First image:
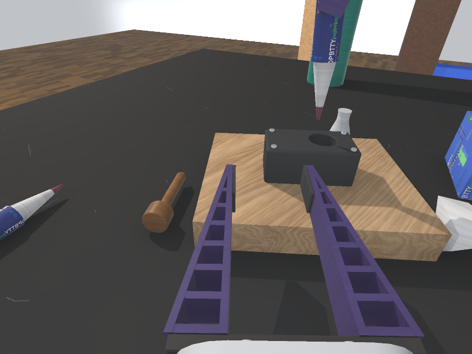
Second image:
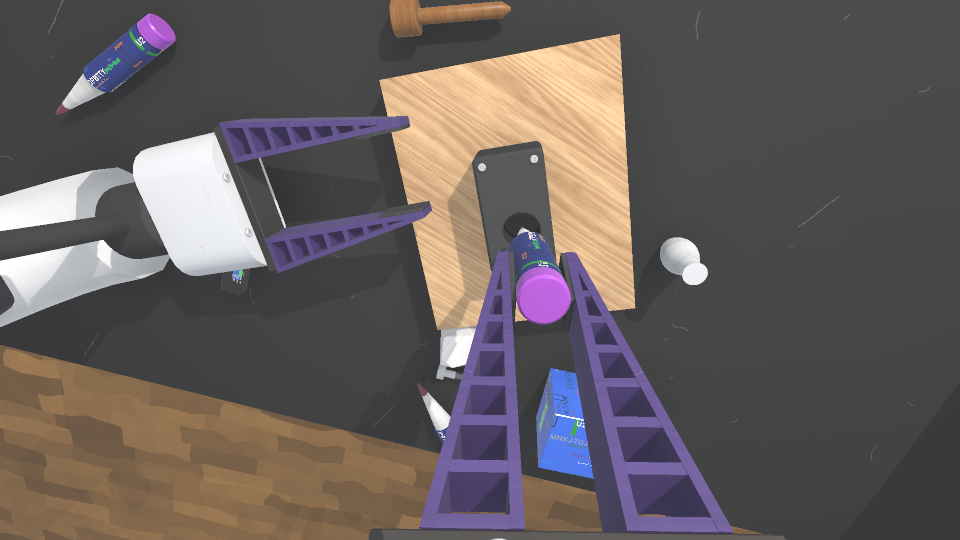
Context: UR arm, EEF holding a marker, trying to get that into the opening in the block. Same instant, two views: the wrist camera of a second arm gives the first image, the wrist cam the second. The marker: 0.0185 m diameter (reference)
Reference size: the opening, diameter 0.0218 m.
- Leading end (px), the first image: (318, 119)
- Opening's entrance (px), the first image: (323, 139)
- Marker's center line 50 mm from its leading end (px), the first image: (325, 50)
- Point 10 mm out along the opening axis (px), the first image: (325, 127)
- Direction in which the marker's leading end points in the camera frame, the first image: [0.03, 0.87, 0.48]
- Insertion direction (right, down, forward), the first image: [-0.02, 0.83, 0.56]
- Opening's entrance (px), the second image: (521, 231)
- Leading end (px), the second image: (522, 228)
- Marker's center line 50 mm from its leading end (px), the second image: (530, 255)
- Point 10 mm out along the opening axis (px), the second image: (521, 237)
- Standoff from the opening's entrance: 15.9 mm
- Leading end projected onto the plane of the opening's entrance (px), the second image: (522, 220)
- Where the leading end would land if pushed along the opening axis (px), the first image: (314, 138)
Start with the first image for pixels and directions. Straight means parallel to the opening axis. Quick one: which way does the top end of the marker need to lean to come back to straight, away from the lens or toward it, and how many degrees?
Toward the lens, 4°
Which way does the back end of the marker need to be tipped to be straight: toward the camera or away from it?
The back end needs to be tipped toward the camera.
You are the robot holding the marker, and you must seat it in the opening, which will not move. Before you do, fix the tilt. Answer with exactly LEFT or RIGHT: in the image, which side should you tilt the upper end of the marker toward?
RIGHT
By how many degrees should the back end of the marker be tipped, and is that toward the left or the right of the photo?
4°, toward the right.
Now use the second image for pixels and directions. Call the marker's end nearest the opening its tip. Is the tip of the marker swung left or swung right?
It's swung left.
